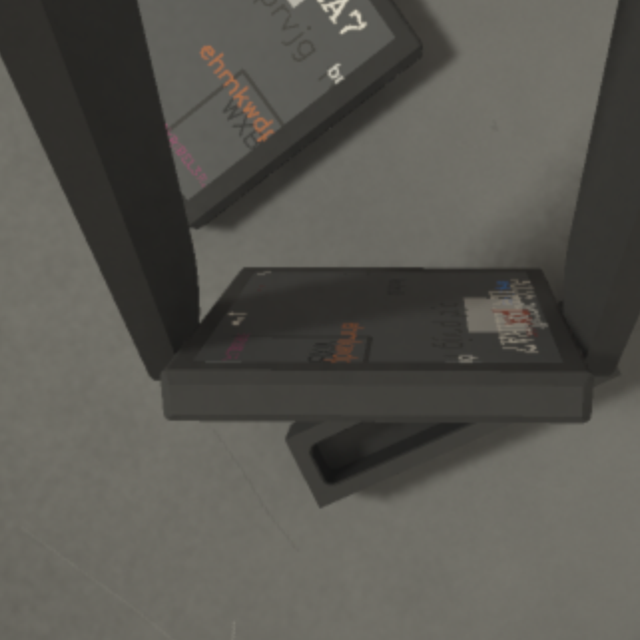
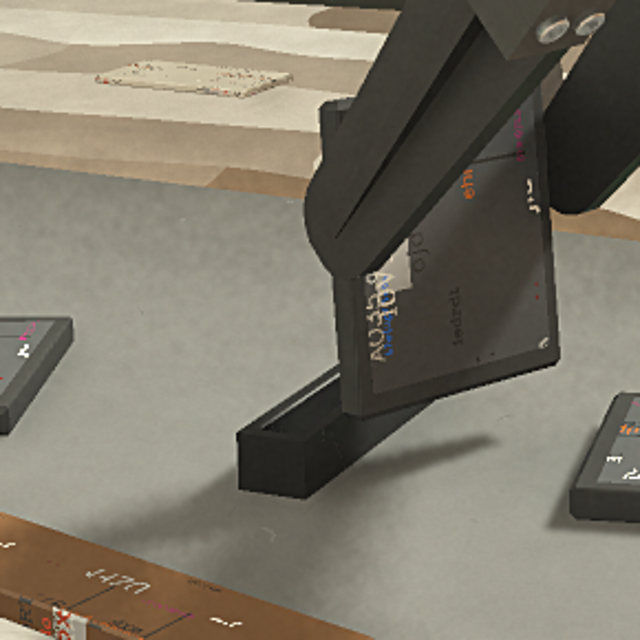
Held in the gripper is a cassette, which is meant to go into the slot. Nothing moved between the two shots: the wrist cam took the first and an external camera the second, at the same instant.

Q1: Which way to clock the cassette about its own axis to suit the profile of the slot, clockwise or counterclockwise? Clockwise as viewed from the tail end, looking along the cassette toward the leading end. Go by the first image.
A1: counterclockwise

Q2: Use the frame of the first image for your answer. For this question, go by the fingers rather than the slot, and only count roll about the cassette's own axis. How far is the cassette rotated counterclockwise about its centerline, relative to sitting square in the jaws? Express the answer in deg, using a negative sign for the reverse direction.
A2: 0

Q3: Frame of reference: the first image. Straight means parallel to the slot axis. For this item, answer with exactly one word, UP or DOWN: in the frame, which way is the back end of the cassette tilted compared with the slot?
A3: DOWN

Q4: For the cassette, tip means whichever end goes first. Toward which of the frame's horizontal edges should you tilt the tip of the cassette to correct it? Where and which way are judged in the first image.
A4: Toward the bottom edge

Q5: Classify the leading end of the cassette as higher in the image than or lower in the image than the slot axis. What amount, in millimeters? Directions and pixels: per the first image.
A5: higher, 22.7 mm

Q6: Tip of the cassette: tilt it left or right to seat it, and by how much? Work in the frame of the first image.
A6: Left by 2°

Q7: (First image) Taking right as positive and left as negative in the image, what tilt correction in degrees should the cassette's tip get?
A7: -2°
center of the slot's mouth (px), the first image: (451, 407)
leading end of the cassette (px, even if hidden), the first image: (391, 284)
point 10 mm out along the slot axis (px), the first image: (454, 421)
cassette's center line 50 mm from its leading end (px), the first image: (379, 370)
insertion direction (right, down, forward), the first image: [0.00, -0.26, 0.97]
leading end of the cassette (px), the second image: (455, 391)
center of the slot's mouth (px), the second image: (343, 385)
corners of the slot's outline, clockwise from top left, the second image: (259, 428), (385, 342), (419, 347), (296, 434)
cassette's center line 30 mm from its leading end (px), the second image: (444, 244)
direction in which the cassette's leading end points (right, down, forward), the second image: [0.07, 0.99, 0.10]
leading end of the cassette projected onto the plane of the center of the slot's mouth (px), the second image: (456, 400)
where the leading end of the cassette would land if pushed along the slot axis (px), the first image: (391, 283)
